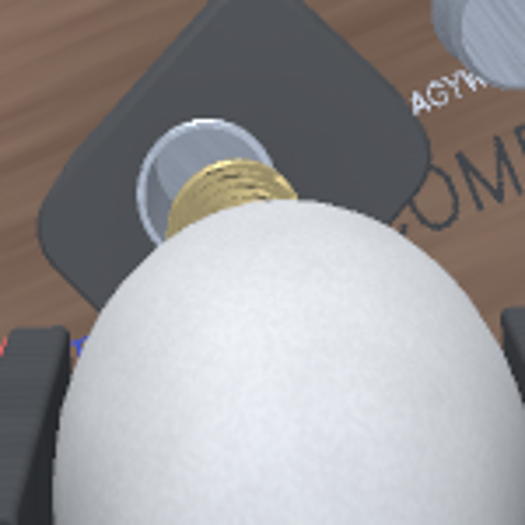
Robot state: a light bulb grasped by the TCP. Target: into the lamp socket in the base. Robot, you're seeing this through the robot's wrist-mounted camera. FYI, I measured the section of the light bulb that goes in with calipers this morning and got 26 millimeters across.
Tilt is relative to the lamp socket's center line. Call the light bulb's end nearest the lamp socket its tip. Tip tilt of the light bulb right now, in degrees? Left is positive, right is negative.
+8°
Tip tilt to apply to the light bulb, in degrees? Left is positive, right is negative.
-8°
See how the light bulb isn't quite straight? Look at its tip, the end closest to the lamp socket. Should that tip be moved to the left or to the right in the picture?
Right
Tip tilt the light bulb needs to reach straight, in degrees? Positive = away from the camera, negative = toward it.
+7°
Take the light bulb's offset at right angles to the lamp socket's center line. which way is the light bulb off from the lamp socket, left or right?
right
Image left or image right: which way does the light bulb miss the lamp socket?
Image right
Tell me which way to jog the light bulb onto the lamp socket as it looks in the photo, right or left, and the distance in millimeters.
Left, 5.8 millimeters
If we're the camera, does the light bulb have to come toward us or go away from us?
away from us
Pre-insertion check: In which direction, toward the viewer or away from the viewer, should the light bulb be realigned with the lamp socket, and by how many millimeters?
Away from the viewer, 3.0 mm
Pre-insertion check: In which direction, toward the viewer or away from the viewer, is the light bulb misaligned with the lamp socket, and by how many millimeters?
Toward the viewer, 3.0 mm
